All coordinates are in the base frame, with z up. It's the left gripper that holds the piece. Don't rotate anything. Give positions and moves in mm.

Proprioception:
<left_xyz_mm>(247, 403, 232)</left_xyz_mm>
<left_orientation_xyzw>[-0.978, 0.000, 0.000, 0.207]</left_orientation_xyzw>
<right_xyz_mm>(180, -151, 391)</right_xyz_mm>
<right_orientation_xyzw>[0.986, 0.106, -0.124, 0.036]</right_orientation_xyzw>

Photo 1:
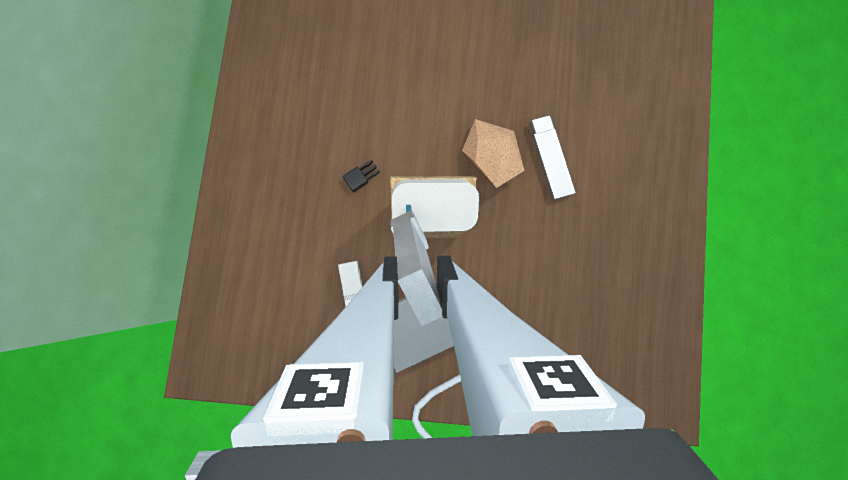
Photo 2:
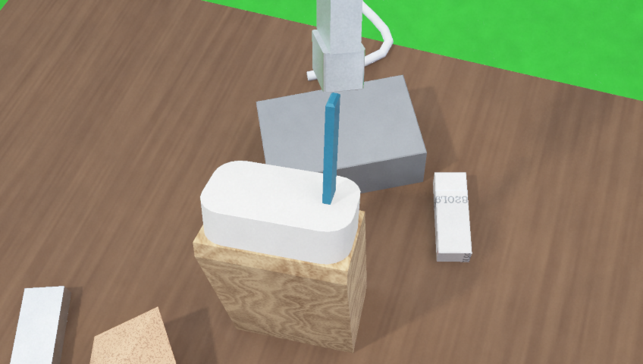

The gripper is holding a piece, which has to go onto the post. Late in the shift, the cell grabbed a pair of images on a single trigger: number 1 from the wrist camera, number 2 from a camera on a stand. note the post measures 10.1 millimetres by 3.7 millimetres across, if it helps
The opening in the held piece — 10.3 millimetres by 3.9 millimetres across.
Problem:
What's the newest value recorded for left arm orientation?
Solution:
[-0.978, 0.000, 0.000, 0.207]

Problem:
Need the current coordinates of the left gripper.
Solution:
(247, 403, 232)
